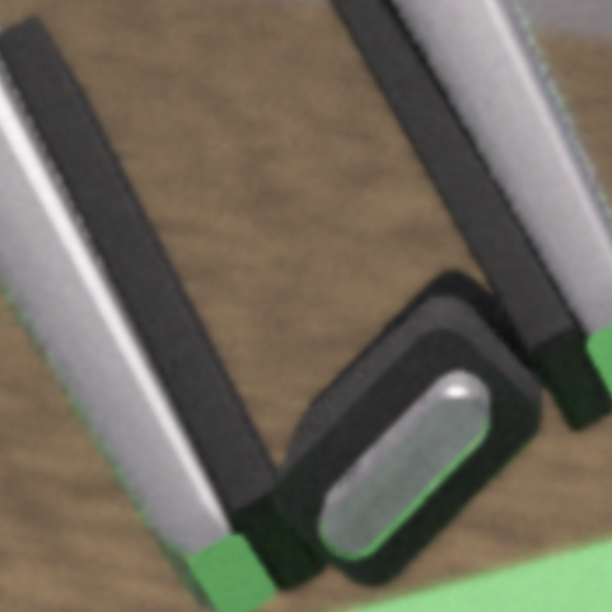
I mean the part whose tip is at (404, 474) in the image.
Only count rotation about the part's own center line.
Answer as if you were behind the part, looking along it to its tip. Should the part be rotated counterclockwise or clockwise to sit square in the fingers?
counterclockwise
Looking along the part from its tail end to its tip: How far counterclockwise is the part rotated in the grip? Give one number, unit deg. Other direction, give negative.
-17
